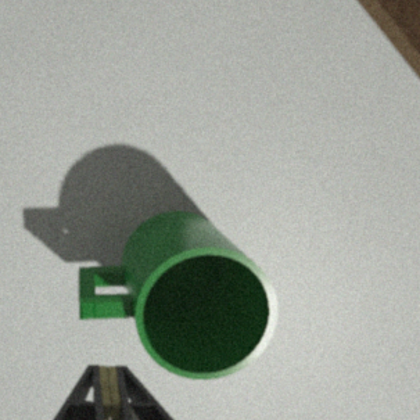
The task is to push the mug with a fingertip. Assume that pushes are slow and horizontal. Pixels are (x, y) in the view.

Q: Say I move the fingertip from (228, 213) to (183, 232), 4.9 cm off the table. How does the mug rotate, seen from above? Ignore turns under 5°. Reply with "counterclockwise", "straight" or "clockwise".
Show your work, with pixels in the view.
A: In the view, it goes mostly left.
The center of mass is at (175, 282). Projected to the push's height, it's at (178, 289).
The push's line passes above the center of mass.
Pushing left, above the center of mass, turns it counterclockwise.
Answer: counterclockwise
